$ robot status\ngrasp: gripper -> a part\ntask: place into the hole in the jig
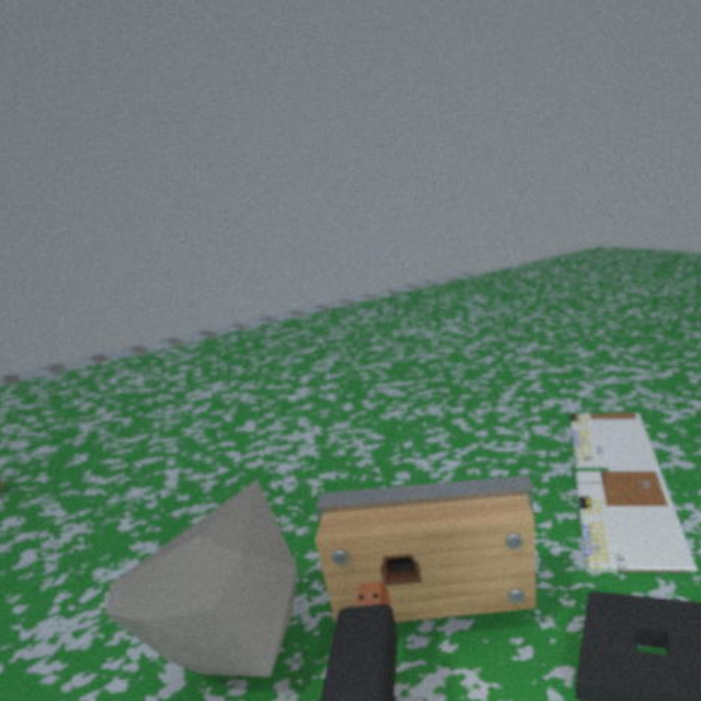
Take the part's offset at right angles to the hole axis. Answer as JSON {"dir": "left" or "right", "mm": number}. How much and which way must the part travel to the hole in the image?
{"dir": "right", "mm": 6.4}
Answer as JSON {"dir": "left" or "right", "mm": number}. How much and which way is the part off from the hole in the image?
{"dir": "left", "mm": 6.4}
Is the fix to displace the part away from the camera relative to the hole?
No
